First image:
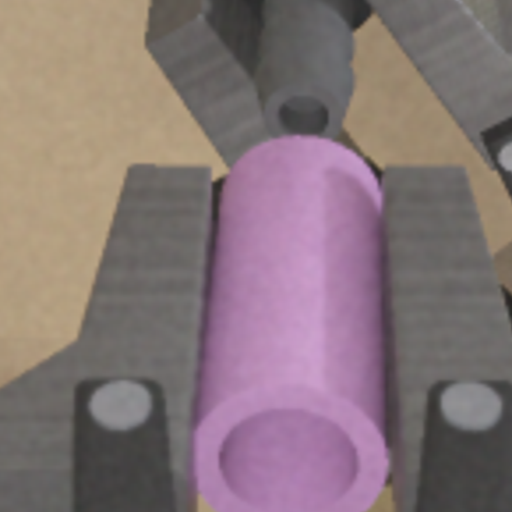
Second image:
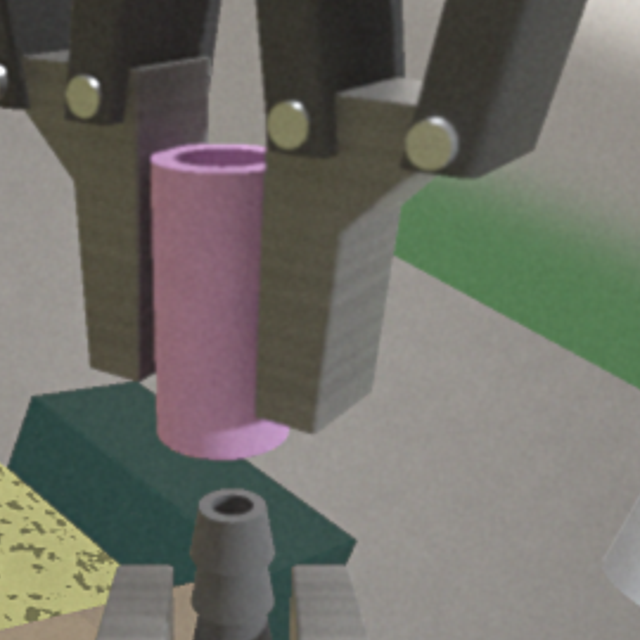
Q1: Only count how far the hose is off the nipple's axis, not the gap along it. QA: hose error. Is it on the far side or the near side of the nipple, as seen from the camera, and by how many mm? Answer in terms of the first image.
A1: Far side, 2 mm

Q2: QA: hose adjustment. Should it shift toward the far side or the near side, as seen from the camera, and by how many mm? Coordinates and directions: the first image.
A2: Near side, 2 mm

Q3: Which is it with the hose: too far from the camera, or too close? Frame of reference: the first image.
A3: Too far from the camera, 2 mm.
